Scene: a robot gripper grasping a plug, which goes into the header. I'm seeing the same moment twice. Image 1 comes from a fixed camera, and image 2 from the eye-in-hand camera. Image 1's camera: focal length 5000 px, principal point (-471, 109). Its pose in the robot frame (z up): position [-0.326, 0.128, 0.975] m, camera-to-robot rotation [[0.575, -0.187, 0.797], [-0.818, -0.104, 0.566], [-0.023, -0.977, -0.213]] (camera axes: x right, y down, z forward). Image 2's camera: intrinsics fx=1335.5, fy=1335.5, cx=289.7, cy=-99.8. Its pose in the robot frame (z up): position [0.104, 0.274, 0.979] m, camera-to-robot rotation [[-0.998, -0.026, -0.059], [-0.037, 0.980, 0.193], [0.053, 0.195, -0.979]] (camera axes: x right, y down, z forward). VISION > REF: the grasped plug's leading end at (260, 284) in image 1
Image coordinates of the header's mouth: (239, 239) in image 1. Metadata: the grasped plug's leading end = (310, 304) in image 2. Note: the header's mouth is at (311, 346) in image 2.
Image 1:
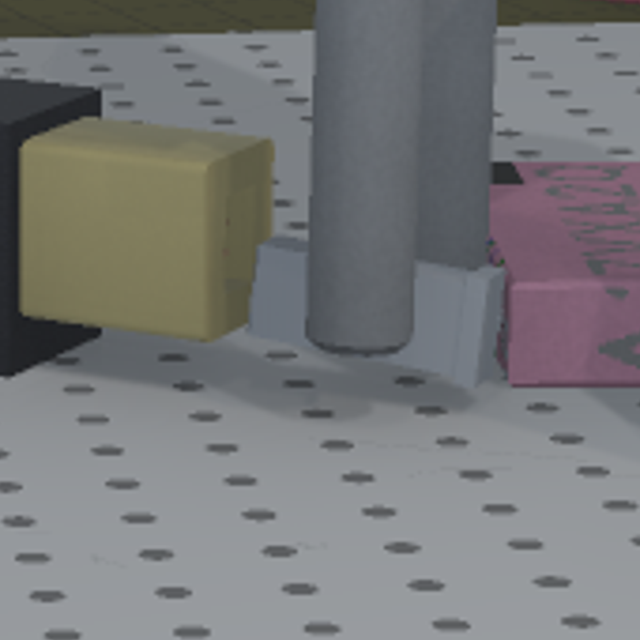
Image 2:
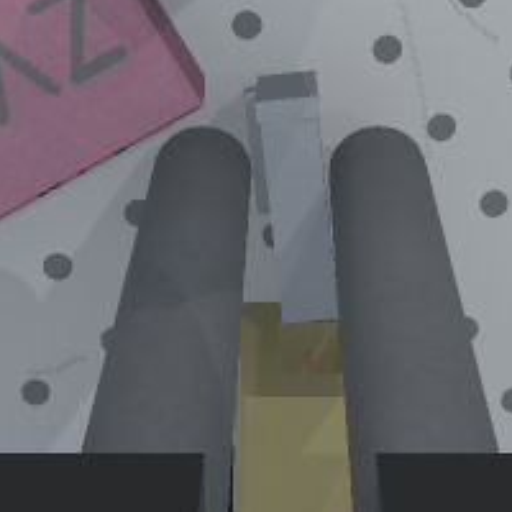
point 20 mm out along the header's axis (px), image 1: (431, 265)
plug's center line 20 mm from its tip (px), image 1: (462, 323)
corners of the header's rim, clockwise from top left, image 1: (225, 197), (254, 184), (253, 281), (224, 295)
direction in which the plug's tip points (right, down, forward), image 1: [-0.89, -0.17, 0.43]
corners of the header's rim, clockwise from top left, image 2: (278, 321), (338, 322), (347, 373), (282, 373)
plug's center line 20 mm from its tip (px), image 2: (289, 112)
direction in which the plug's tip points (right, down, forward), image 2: [0.11, 0.99, 0.11]
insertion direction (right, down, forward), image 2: [-0.04, 0.98, 0.19]
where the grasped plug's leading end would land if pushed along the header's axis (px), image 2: (309, 325)
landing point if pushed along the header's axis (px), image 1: (238, 281)

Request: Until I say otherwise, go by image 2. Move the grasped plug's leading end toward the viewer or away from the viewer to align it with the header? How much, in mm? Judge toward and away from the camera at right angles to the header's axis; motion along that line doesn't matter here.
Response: toward, 4 mm

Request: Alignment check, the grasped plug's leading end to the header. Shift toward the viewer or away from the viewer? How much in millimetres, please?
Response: toward, 4 mm

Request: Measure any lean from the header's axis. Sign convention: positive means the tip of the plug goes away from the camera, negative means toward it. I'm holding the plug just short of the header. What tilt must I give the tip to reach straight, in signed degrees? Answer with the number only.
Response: 5

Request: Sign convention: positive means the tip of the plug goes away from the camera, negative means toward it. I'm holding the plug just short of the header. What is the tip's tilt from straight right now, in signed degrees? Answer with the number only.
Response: -5

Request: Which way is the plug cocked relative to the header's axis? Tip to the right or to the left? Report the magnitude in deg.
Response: right, 8°

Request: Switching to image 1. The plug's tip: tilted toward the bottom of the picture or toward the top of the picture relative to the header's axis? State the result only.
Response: up

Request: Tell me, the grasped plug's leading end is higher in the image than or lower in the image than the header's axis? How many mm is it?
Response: lower, 4 mm
